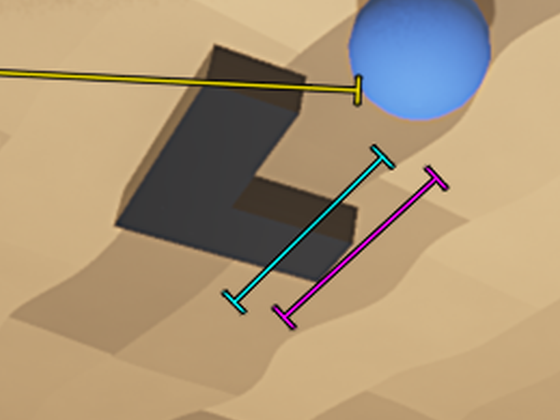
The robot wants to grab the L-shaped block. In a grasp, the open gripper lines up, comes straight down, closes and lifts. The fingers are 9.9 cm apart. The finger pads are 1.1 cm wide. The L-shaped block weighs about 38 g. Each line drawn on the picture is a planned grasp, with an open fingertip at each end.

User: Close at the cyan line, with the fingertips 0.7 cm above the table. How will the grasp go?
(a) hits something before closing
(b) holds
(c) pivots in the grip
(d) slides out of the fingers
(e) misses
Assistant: b
